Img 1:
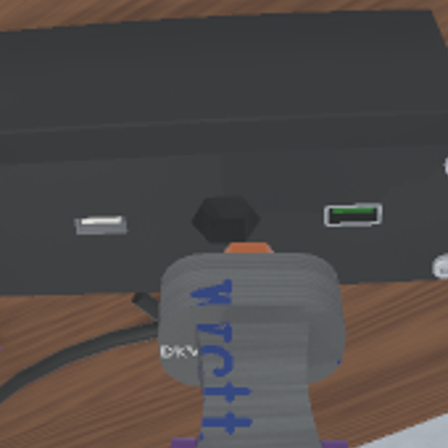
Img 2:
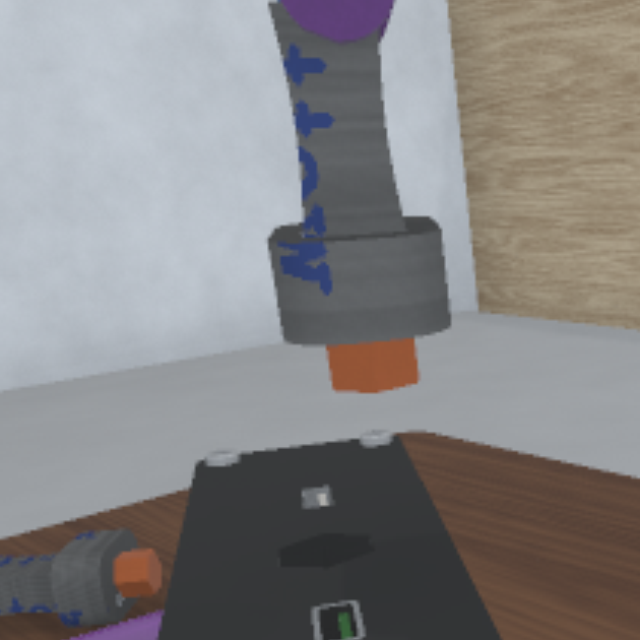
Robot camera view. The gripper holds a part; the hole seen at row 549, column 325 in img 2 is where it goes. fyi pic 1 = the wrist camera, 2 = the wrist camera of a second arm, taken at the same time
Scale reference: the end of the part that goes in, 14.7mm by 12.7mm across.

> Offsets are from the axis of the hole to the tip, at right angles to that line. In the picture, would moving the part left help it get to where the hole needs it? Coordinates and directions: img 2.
Yes
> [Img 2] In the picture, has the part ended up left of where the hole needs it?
No
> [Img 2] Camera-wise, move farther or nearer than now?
Farther
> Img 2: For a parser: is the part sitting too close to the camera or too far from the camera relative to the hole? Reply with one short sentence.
It is too close to the camera.
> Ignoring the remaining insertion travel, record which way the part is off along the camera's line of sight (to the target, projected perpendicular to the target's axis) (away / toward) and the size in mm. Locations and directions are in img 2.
Toward, 5.4 mm
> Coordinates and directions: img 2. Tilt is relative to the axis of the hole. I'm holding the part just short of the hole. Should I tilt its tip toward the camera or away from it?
Toward the camera.
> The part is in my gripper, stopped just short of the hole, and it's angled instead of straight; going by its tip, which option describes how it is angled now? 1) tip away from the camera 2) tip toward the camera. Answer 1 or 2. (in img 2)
1
